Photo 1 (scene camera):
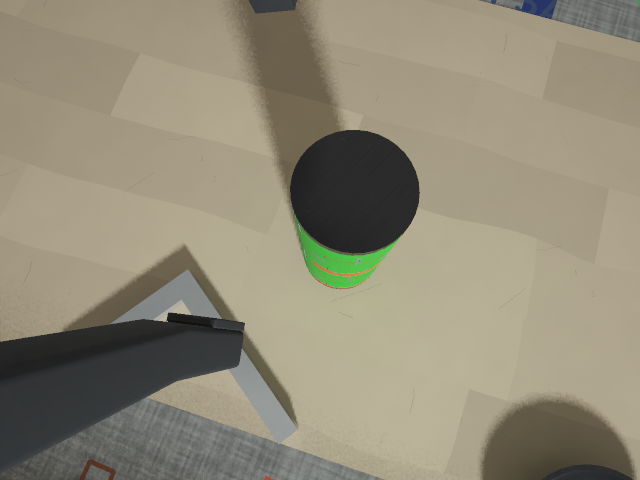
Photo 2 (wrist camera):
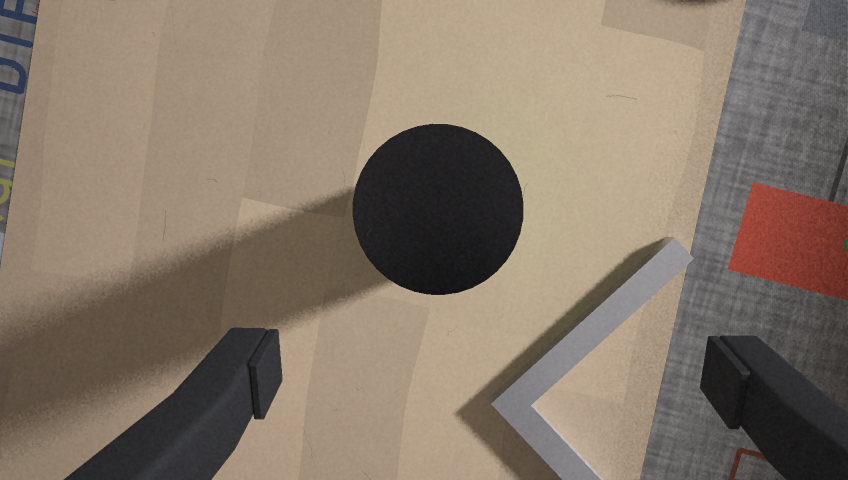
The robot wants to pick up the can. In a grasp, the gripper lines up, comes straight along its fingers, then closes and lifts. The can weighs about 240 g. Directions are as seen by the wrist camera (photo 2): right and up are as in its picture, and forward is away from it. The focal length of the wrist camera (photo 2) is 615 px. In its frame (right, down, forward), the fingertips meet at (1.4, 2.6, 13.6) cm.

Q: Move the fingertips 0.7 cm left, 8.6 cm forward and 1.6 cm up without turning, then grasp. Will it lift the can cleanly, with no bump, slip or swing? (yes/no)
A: no

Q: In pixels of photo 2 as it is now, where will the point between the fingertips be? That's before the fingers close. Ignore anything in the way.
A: (444, 267)

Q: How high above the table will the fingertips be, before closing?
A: 10.3 cm
